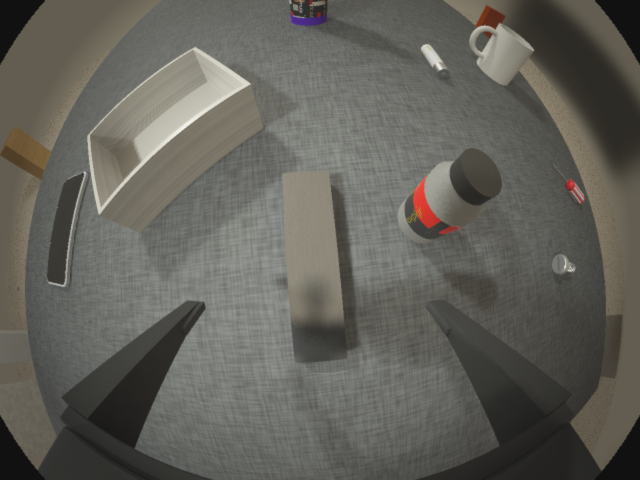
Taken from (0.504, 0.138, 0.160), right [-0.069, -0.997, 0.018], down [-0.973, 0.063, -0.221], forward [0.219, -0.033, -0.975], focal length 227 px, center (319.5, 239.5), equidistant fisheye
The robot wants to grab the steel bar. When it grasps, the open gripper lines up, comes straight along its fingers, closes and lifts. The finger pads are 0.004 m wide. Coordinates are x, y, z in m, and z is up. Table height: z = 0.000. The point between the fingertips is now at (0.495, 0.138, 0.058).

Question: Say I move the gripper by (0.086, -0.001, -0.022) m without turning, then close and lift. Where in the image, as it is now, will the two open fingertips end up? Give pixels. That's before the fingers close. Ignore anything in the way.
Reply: (228, 167) and (389, 166)

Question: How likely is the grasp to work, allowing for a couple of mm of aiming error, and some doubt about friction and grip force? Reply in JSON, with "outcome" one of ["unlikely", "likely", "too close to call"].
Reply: {"outcome": "unlikely"}

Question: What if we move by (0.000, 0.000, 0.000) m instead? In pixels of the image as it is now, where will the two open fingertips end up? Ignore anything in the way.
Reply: (205, 304) and (426, 303)
